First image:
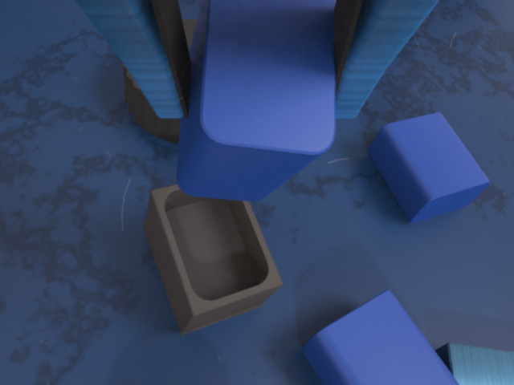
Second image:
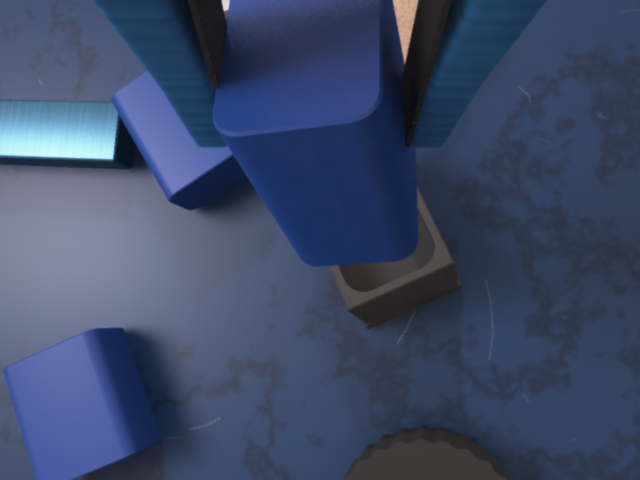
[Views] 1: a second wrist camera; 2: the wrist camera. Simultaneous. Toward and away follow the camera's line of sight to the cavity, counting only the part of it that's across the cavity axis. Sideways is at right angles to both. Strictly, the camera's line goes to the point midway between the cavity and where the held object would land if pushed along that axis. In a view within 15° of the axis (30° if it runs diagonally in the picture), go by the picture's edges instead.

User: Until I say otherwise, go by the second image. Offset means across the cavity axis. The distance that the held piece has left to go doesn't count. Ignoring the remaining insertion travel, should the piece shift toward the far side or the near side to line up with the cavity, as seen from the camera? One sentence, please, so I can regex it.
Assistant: It should shift toward the far side.
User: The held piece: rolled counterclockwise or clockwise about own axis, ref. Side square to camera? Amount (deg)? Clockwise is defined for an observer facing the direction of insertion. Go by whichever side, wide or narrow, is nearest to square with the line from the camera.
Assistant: 18° clockwise
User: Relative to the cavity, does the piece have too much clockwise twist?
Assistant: Yes.
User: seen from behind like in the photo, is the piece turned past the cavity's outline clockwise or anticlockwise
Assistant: clockwise
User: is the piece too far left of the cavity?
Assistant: no
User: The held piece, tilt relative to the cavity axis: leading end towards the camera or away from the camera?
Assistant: towards
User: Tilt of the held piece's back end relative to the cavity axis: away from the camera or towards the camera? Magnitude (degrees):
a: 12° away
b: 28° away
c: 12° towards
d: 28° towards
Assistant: a
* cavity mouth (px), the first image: (216, 236)
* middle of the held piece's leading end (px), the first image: (226, 128)
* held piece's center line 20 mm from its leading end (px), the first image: (246, 95)
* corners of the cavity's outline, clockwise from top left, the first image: (159, 194), (232, 176), (274, 279), (198, 306)
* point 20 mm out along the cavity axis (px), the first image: (228, 212)
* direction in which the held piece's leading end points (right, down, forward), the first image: [-0.26, 0.20, 0.95]
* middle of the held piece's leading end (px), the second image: (358, 182)
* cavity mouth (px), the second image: (368, 216)
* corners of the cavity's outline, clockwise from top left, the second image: (300, 176), (384, 136), (442, 258), (352, 299)
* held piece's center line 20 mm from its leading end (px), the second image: (333, 115)
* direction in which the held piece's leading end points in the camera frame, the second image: [0.24, 0.44, 0.86]
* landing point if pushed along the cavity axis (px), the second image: (392, 245)
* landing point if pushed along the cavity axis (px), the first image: (198, 210)
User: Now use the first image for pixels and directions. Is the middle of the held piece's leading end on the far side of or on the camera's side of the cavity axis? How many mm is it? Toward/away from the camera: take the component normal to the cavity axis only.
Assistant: 6.1 mm to the far side
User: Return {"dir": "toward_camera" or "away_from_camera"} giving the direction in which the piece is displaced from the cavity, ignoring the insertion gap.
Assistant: {"dir": "away_from_camera"}
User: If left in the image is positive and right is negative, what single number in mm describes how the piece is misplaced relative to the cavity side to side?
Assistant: +8.5 mm
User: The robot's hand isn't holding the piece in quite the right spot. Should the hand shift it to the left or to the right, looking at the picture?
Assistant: It should shift it to the right.
